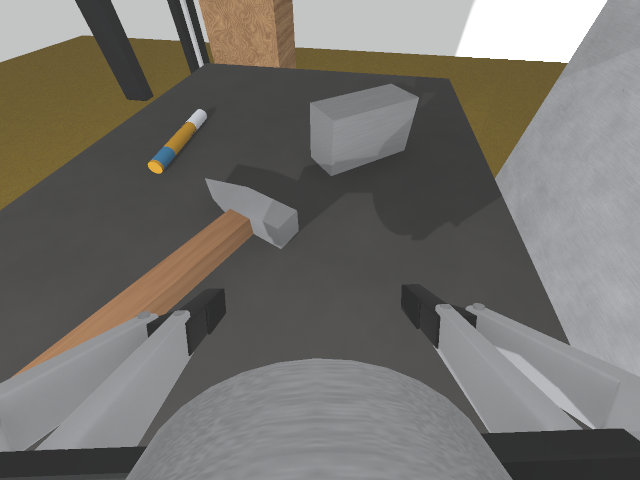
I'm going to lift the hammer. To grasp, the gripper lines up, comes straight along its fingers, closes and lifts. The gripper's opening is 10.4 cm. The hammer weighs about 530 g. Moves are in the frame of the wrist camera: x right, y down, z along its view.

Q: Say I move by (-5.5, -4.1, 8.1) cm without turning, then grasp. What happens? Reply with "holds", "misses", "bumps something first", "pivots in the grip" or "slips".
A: bumps something first
